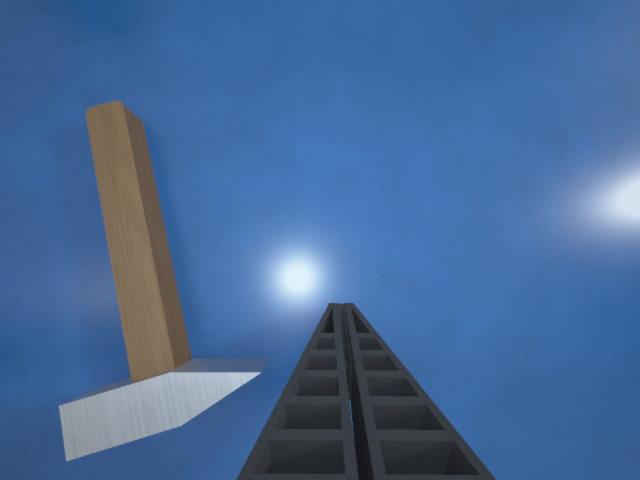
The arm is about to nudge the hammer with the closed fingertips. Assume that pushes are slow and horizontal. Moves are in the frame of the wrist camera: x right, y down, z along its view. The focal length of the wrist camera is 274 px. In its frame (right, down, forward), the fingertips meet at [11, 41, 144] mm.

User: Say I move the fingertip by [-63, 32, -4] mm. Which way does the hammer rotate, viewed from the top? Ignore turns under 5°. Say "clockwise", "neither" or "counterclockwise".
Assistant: clockwise

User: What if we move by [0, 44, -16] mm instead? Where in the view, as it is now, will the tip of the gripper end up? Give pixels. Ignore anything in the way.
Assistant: [343, 422]

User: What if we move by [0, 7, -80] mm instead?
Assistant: [366, 442]

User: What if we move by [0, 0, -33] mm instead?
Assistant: [347, 340]
